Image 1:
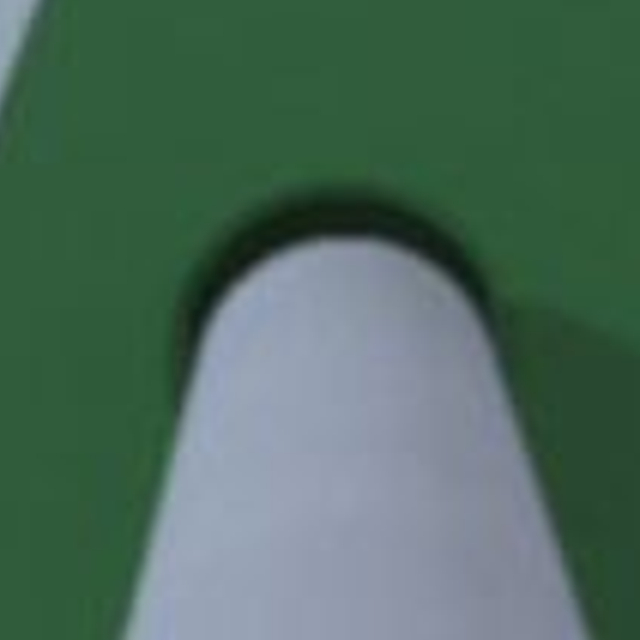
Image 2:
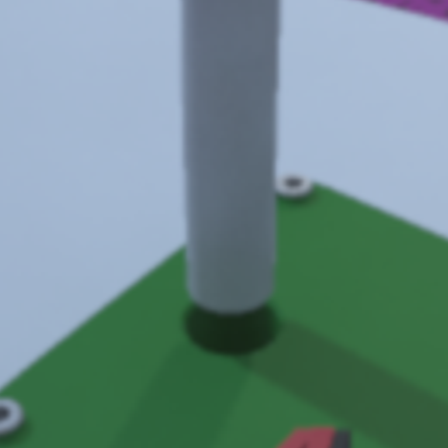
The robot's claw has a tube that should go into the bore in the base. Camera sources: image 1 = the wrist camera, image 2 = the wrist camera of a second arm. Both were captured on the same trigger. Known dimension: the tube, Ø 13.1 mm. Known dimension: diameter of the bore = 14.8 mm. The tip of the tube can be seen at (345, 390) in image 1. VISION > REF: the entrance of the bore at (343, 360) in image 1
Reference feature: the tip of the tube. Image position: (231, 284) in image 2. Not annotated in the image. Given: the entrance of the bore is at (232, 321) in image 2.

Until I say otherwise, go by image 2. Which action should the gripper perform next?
It's lined up and straight, so slide it straight in.
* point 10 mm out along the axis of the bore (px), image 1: (347, 386)
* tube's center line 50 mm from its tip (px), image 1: (351, 573)
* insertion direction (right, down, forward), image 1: [0.00, -0.24, 0.97]
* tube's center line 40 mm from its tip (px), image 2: (230, 48)
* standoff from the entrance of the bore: 7.6 mm
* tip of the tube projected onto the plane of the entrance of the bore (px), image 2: (231, 323)
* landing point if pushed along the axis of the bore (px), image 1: (343, 371)
